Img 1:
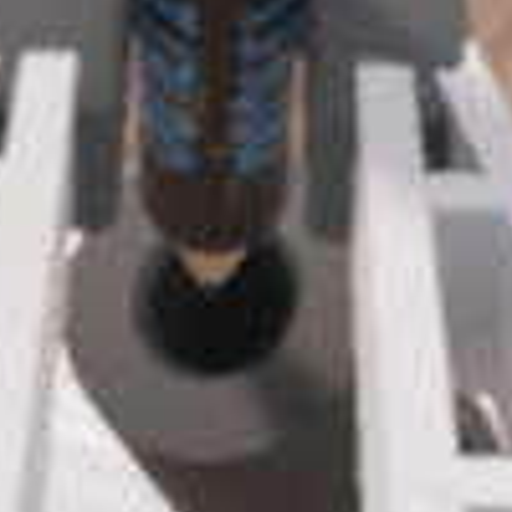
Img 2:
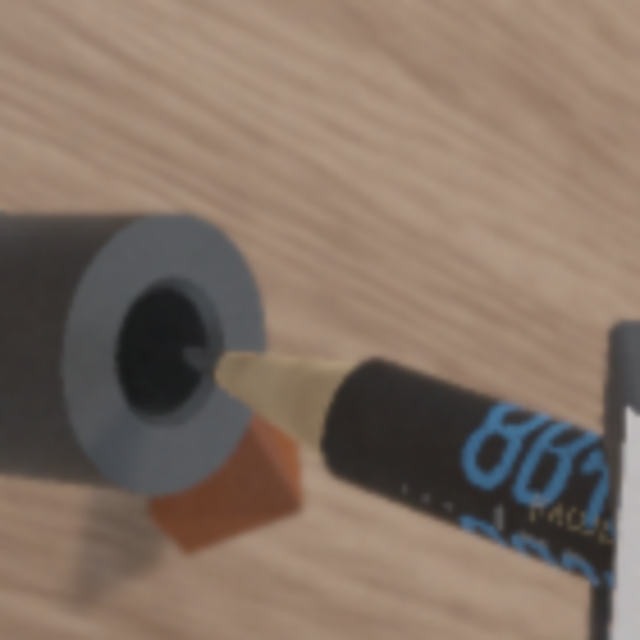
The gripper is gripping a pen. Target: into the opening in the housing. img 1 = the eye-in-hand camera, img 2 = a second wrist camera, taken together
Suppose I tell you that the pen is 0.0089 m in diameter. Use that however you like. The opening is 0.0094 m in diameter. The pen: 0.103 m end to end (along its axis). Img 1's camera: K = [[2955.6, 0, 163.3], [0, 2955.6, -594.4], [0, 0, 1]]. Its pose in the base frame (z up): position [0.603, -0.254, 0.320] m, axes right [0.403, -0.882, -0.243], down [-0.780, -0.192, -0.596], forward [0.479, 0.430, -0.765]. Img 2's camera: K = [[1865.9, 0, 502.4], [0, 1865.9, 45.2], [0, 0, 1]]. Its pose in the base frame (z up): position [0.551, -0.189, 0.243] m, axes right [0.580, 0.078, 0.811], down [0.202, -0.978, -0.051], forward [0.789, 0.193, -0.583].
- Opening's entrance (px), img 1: (216, 295)
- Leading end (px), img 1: (210, 286)
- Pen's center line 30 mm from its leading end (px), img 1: (215, 84)
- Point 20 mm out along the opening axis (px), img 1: (137, 170)
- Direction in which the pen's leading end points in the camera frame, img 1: [0.00, 0.61, 0.79]
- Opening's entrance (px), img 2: (170, 352)
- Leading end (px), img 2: (186, 353)
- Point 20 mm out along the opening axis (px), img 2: (378, 365)
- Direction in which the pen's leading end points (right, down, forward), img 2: [-0.82, -0.19, 0.53]
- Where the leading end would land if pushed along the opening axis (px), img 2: (170, 352)
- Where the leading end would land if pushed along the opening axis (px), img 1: (216, 296)

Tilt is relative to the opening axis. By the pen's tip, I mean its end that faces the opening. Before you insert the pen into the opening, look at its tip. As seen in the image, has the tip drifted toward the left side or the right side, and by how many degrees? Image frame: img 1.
The left side, 14 degrees

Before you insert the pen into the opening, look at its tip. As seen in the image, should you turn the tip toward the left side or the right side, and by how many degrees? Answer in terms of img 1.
The right side, 14 degrees

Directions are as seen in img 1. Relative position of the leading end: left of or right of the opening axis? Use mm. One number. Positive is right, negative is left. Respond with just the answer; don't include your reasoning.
0
